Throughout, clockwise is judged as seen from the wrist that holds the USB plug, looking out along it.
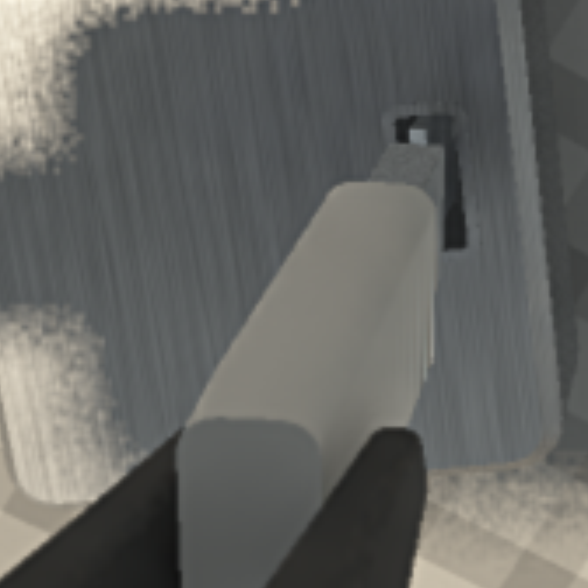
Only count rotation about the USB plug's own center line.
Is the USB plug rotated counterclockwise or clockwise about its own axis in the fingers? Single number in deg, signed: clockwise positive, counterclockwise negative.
6

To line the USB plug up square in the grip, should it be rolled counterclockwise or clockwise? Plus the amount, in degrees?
counterclockwise, 6 degrees

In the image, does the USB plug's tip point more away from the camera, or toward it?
away
